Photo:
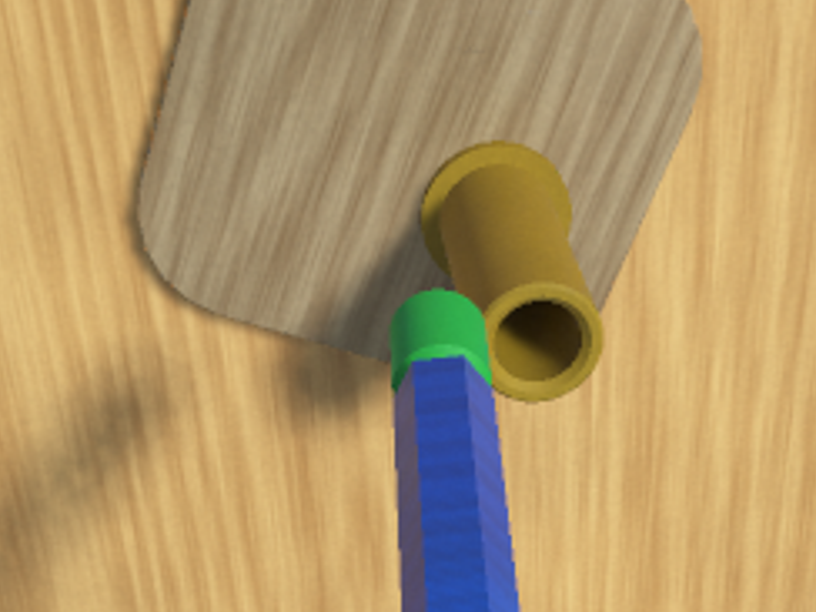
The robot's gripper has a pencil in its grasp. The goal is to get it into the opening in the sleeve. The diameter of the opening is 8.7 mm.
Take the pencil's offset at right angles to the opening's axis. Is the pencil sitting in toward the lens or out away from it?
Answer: in

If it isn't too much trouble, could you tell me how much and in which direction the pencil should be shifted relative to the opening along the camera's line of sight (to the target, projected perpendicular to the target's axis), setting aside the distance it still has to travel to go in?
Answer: 12.9 mm away from the camera

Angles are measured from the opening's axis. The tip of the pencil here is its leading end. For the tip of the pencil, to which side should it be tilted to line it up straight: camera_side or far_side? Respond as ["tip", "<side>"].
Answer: ["tip", "far_side"]

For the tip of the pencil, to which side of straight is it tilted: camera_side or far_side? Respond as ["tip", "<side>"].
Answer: ["tip", "camera_side"]

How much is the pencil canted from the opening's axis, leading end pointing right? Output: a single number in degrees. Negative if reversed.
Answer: 5

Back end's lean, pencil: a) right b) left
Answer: b
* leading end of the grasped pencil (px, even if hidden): [437, 325]
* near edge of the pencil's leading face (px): [427, 295]
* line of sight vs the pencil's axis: 32°
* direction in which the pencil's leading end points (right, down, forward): [-0.08, -0.68, 0.73]
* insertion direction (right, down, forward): [-0.15, -0.60, 0.79]
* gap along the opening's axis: 14.9 mm
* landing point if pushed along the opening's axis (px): [419, 251]
